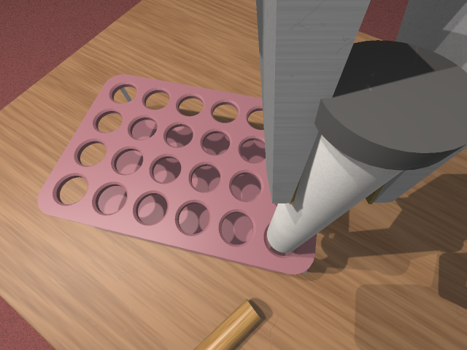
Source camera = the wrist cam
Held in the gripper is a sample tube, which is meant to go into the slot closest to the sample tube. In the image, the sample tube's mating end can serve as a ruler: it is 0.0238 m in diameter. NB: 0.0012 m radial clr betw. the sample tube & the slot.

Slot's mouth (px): [282, 237]
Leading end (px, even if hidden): [283, 235]
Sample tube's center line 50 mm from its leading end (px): [298, 215]
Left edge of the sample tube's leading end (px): [268, 235]
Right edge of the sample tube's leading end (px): [298, 235]
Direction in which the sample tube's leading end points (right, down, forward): [0.04, 0.46, 0.89]
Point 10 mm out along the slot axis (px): [285, 236]
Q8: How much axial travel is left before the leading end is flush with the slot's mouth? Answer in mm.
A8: Can't tell exactly when looking along the axis: roughly 4 to 23 mm. A look from the side would help.
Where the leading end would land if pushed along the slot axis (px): [279, 238]
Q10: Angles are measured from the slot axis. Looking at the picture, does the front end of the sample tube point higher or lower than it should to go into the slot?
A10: lower
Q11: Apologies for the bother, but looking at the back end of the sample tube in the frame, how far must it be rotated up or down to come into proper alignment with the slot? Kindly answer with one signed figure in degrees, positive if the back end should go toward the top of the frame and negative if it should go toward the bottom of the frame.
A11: -4°
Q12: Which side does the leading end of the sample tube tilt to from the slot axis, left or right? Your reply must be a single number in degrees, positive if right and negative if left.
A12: 2
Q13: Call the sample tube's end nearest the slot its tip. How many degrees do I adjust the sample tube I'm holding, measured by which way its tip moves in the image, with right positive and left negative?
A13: -2°
